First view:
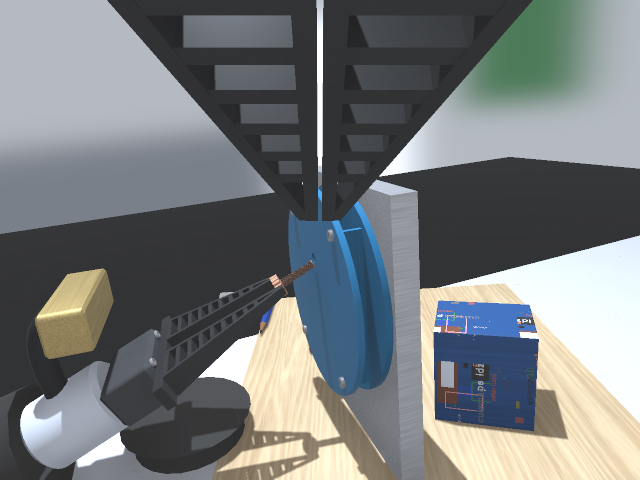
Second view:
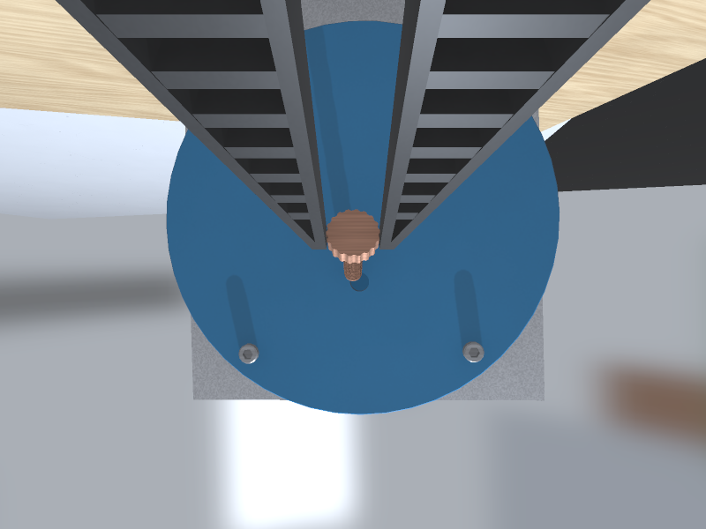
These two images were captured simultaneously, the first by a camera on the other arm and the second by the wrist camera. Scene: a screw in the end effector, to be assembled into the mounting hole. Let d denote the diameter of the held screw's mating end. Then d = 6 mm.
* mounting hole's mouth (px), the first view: (313, 257)
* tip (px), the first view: (313, 263)
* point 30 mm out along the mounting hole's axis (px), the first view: (266, 266)
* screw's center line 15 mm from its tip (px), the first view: (292, 276)
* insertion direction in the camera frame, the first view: [0.94, -0.16, 0.29]
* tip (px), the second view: (353, 273)
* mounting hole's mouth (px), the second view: (359, 281)
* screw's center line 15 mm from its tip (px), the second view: (353, 253)
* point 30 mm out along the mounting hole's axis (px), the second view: (353, 288)
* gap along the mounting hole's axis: 1.3 mm
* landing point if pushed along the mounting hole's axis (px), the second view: (353, 273)
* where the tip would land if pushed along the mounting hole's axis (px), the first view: (315, 263)
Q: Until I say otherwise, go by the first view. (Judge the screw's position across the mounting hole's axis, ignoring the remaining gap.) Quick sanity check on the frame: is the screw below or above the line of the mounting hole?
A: Below
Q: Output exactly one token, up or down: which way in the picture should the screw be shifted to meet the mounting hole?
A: up
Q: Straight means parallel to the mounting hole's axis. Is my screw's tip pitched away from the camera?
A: No.
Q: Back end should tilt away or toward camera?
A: toward
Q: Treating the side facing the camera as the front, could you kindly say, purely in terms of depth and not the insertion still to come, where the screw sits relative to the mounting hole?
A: In front of it
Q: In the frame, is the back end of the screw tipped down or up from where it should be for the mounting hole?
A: down
